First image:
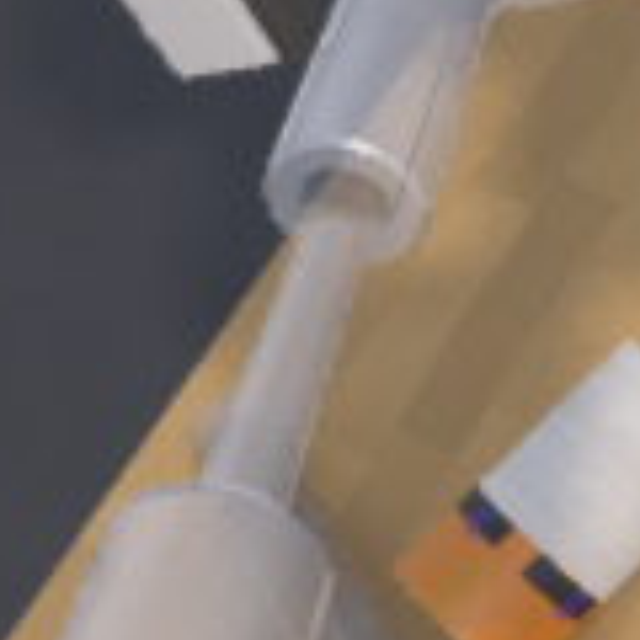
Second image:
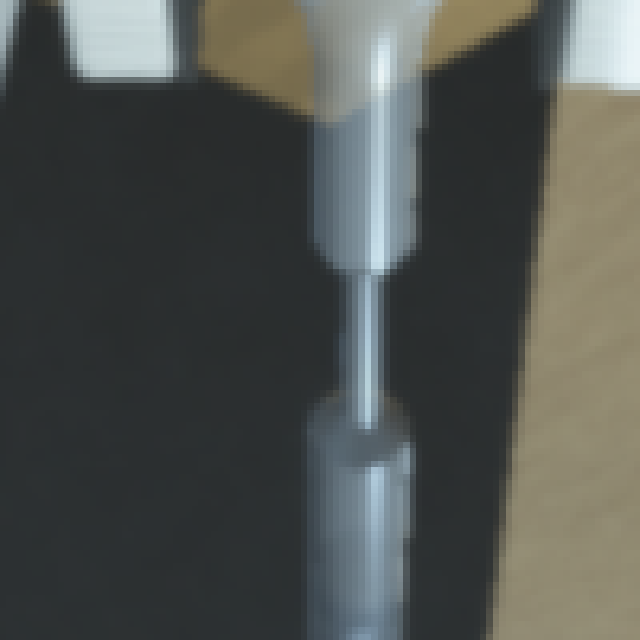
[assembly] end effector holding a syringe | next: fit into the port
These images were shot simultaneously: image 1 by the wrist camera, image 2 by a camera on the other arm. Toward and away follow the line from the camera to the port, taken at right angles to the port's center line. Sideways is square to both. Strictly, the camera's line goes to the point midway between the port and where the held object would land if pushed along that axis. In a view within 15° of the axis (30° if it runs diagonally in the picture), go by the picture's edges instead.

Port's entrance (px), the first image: (344, 207)
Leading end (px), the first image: (333, 244)
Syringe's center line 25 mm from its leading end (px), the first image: (210, 587)
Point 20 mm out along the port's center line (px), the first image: (253, 462)
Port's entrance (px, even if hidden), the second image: (363, 240)
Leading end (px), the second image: (362, 261)
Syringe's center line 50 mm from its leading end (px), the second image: (356, 584)
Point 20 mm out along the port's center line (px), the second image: (360, 387)
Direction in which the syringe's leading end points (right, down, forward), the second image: [0.00, -0.68, -0.74]
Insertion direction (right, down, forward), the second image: [0.00, -0.68, -0.74]
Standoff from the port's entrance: 2.9 mm
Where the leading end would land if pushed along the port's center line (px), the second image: (363, 238)
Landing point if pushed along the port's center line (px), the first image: (345, 210)
